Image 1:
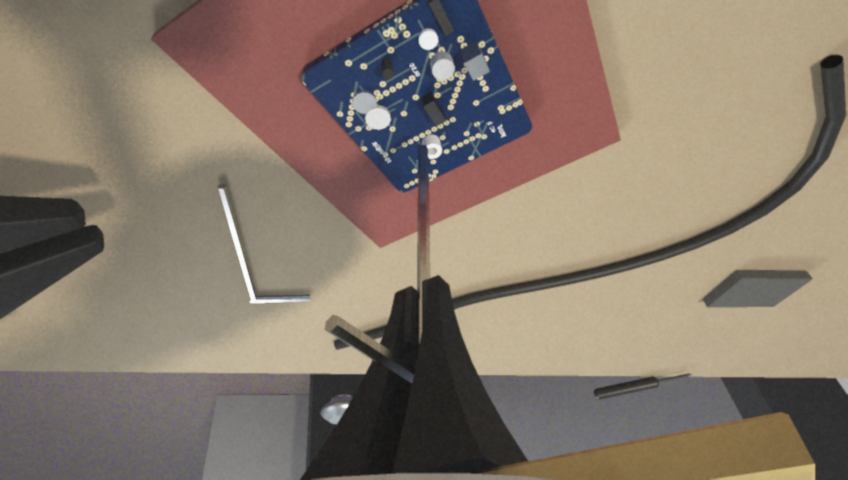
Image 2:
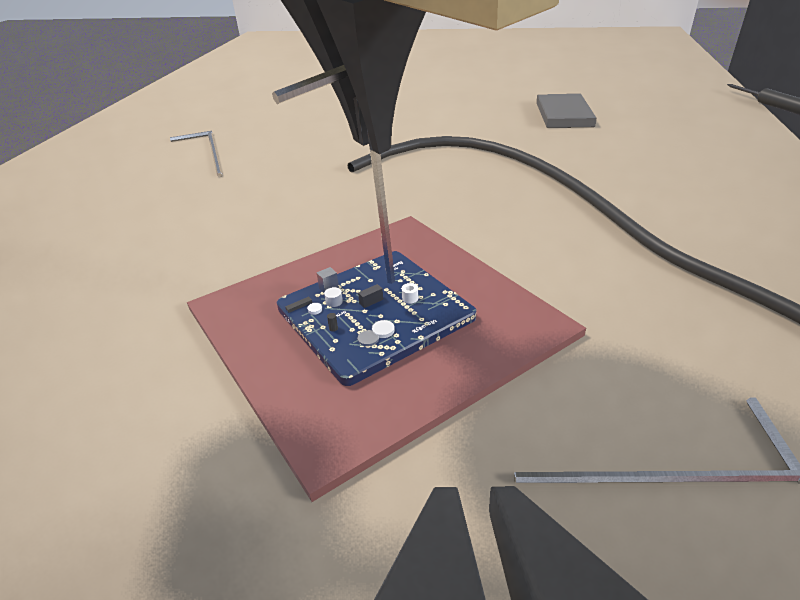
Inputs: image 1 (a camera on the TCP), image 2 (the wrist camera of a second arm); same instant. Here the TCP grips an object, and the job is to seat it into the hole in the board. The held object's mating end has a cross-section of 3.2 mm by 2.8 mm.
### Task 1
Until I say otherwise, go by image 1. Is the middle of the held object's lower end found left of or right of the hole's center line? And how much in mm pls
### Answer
2.7 mm left
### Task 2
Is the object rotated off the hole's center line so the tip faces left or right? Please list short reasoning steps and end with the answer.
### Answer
Tip at [423, 148]
30 mm back along its center line: [423, 217]
If it were straight, that would be at [435, 220]
The difference has a component of 11.4 px left
At about 3.76 px/mm, that's 11.4 / 3.76 = 3.0 mm
Its rear end leans asin(3.0 / 30) = 6° that way, so its tip points right
So: Right
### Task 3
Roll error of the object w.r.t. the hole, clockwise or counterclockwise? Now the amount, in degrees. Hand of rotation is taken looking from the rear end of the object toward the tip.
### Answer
Can't tell exactly from this view: somewhere between 14 degrees clockwise and 14 degrees counterclockwise. A closer look or another angle would help.
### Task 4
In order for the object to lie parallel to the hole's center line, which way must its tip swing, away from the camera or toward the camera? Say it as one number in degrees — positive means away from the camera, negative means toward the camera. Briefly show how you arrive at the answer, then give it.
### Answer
Tip at [423, 148]
30 mm back along its center line: [423, 217]
If it were straight, that would be at [435, 220]
The difference has a component of 4.7 px toward the camera
At about 2.51 px/mm, that's 4.7 / 2.51 = 1.9 mm
Its rear end leans asin(1.9 / 30) = 4° that way, so its tip points away from the camera
So: -4
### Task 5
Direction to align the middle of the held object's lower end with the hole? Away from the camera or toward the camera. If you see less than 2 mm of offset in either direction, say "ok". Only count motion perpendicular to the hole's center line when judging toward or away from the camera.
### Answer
Away
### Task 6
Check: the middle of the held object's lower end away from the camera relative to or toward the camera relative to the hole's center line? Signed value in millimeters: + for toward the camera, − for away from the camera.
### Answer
7.4
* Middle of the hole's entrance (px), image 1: [432, 151]
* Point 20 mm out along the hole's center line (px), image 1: [440, 193]
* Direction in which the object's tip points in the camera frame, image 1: [-0.02, -0.75, 0.66]
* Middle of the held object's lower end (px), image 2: [391, 281]
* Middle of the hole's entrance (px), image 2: [409, 288]
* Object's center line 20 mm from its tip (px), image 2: [385, 236]
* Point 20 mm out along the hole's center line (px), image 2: [407, 241]
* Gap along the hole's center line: 6.7 mm
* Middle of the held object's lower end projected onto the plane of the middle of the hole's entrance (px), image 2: [392, 296]
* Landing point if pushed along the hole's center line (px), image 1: [421, 134]
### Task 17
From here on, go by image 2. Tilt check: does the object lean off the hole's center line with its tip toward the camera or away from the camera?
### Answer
Away
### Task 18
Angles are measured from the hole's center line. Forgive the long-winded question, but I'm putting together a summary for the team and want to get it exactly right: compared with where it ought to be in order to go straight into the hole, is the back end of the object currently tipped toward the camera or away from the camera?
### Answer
Toward
